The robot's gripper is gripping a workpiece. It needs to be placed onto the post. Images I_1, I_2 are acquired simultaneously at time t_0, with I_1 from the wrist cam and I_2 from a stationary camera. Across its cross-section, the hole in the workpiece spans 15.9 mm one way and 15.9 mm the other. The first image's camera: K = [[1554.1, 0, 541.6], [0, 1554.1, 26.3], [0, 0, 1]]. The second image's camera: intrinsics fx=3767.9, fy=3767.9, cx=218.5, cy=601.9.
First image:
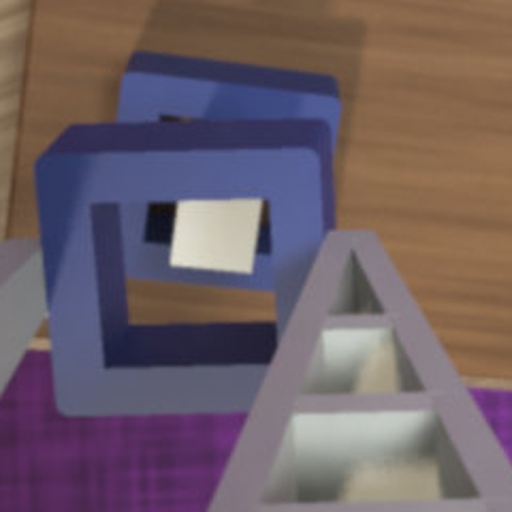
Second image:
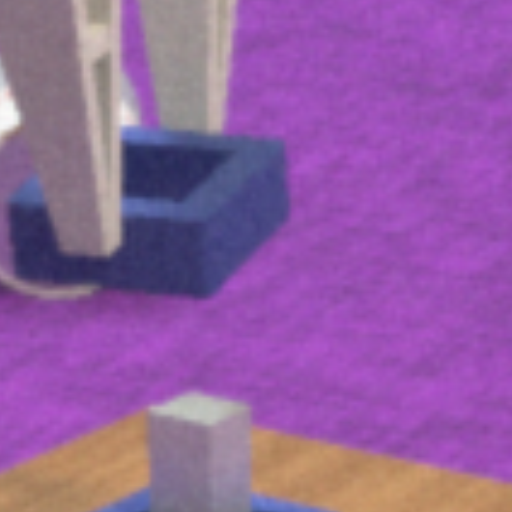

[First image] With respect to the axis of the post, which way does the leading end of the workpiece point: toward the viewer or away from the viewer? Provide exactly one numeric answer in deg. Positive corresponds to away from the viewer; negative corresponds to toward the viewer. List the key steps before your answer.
Leading end at [206, 245]
10 mm back along its center line: [185, 286]
If it were straight, that would be at [201, 287]
The difference has a component of 0.1 px toward the viewer
At about 10.36 px/mm, that's 0.1 / 10.36 = 0.0 mm
Its rear end leans asin(0.0 / 10) = 0° that way
So: 0
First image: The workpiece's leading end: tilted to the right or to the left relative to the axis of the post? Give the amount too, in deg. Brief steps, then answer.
Leading end at [206, 245]
10 mm back along its center line: [185, 286]
If it were straight, that would be at [201, 287]
The difference has a component of 16.8 px to the left
At about 11.35 px/mm, that's 16.8 / 11.35 = 1.5 mm
Its rear end leans asin(1.5 / 10) = 9° that way, so its leading end points to the right
So: Right, 9°
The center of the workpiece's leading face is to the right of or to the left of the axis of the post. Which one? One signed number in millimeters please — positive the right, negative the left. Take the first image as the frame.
-0.9
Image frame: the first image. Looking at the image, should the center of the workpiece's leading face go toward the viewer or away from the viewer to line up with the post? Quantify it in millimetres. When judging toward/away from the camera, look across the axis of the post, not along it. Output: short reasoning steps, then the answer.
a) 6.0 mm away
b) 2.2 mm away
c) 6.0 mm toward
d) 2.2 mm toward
The first image: leading end at [206, 245], post at [216, 231]
The second image: leading end at [153, 248], post at [200, 408]
Let g be the gap along the axis, d the offset away from the first image's camera, and s the offset to the right in the first image
s ≈ -0.9 mm
In the first image it looks 1.4 mm out along the axis: 0.37 g + 0.93 d + 0.01 s = 1.4
In the second image it looks 18.7 mm out along the axis: 0.95 g - 0.17 d + 0.27 s = 18.7
Solving: g = 18.9 mm, d = -6.0 mm
So: a
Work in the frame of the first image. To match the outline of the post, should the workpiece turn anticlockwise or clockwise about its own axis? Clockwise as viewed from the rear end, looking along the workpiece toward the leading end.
Clockwise
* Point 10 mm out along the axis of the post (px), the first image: [213, 267]
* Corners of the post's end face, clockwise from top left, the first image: [180, 189], [262, 198], [251, 272], [170, 264]
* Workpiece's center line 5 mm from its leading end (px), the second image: [150, 208]
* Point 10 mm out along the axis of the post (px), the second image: [200, 327]
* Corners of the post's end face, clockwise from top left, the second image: [148, 411], [190, 392], [251, 405], [209, 424]
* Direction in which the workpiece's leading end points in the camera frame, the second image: [0.07, 0.88, 0.47]
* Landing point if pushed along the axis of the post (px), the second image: [153, 401]
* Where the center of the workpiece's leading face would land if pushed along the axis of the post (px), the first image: [212, 179]
